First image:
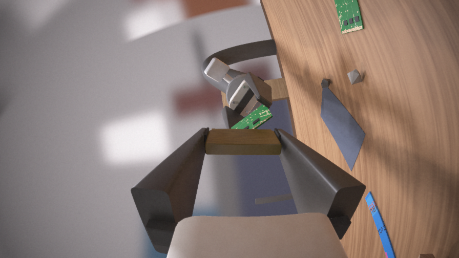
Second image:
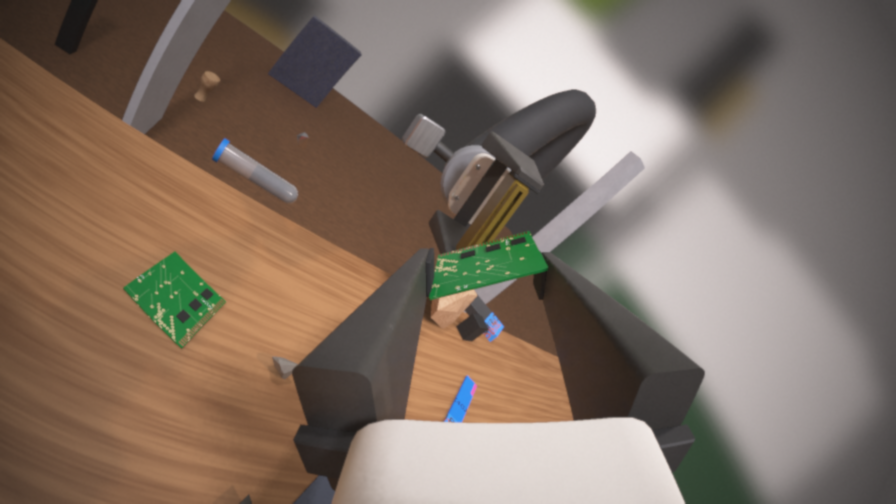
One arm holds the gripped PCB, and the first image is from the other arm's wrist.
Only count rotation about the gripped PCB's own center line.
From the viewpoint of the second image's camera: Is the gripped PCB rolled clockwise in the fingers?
No
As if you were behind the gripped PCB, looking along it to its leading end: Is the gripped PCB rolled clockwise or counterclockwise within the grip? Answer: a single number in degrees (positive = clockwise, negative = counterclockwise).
-17
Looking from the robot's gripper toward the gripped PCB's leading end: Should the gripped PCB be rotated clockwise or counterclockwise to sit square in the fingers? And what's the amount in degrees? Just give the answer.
Clockwise, 17 degrees
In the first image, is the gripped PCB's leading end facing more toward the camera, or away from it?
Toward
